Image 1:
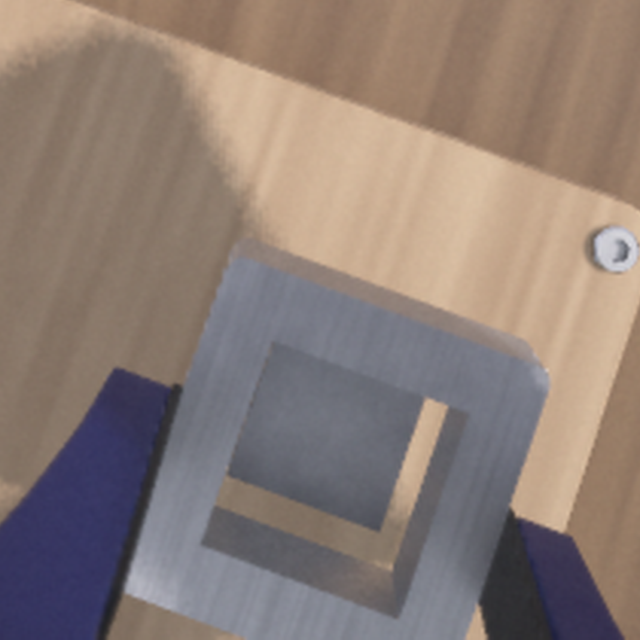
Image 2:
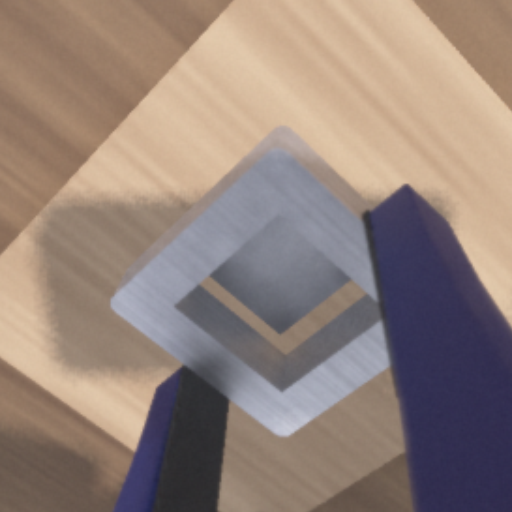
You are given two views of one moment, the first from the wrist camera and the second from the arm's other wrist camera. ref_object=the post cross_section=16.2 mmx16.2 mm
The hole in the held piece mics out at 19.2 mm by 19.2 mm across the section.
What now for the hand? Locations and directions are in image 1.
It's lined up and straight, so guide it straight on.
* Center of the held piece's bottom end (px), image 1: (332, 441)
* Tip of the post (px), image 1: (330, 425)
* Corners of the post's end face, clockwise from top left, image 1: (282, 318), (433, 374), (379, 532), (226, 475)
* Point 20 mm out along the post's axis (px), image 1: (339, 531)
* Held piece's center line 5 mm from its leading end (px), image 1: (334, 465)
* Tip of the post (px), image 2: (279, 268)
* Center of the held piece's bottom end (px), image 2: (285, 276)
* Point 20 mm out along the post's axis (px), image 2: (264, 366)
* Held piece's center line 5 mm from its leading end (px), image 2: (282, 297)
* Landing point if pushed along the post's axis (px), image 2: (285, 270)
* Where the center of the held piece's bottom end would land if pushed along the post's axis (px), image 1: (332, 434)
